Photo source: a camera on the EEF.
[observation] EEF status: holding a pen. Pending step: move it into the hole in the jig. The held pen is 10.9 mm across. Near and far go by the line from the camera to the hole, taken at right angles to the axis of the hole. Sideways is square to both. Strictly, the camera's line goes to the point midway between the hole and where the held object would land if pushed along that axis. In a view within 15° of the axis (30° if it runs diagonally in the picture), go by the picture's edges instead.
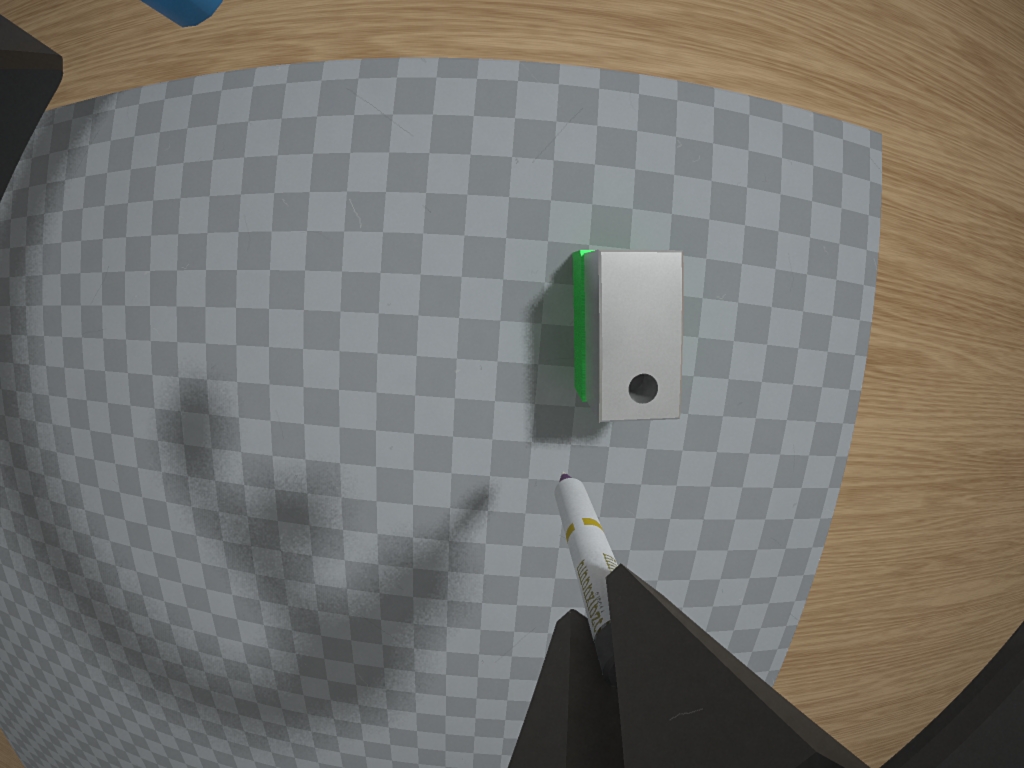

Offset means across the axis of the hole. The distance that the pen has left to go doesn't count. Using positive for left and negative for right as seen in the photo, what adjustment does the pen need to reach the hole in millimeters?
-43.3 mm

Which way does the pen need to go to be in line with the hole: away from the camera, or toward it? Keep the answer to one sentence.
It needs to go toward the camera.

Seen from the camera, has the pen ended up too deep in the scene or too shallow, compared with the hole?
Too deep

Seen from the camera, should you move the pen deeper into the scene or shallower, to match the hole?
Shallower

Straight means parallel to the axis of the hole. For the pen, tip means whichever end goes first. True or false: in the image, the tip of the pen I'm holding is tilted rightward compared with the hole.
False

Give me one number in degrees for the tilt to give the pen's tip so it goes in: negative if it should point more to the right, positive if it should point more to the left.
-2°
